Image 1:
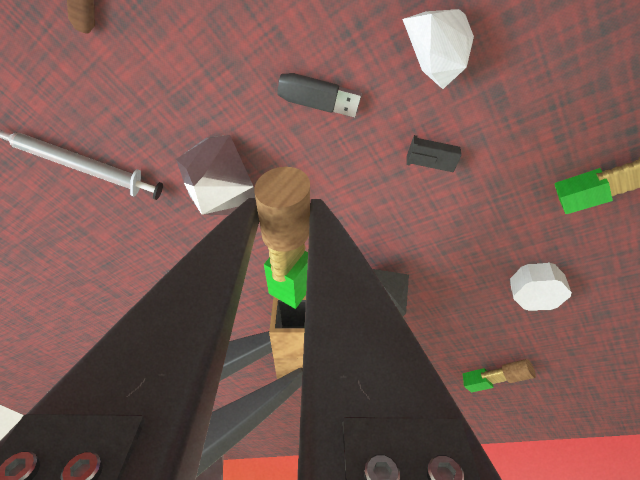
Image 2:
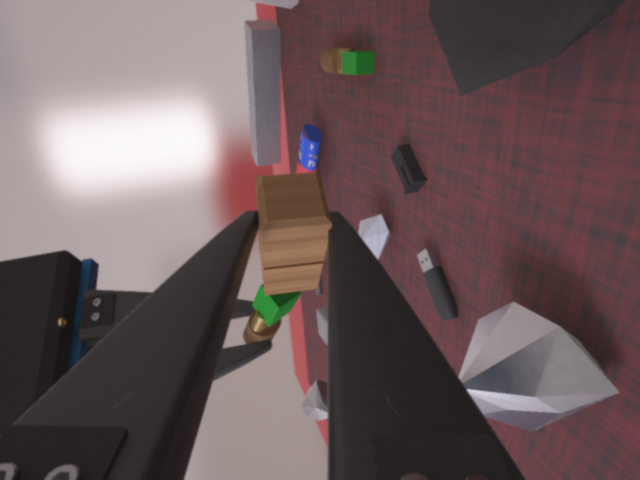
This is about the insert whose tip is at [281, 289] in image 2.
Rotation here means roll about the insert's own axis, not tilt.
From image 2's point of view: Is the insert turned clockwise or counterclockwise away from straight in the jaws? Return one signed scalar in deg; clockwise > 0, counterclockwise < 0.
-31
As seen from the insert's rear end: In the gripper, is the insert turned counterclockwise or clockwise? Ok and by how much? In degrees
31° clockwise
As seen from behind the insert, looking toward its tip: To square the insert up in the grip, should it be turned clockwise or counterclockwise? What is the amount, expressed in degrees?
31° counterclockwise
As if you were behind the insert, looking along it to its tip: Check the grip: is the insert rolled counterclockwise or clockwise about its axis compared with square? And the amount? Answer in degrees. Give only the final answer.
31° clockwise
